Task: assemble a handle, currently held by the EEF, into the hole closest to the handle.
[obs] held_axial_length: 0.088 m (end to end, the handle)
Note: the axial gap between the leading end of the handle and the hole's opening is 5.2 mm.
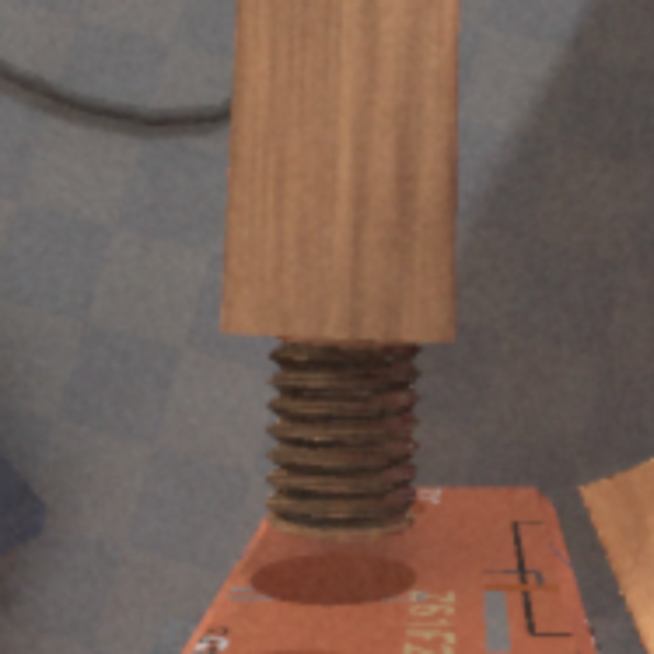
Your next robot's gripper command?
Tilt the handle's tail end 2 deg left, pivoting on its tip. Shift the handle 0.8 mm left and 2.5 mm towards the camera. Then guide it straight in.
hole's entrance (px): (334, 577)
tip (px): (340, 522)
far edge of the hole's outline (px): (334, 553)
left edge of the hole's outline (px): (250, 579)
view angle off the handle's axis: 74 deg
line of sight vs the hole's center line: 72 deg
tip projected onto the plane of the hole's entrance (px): (341, 570)
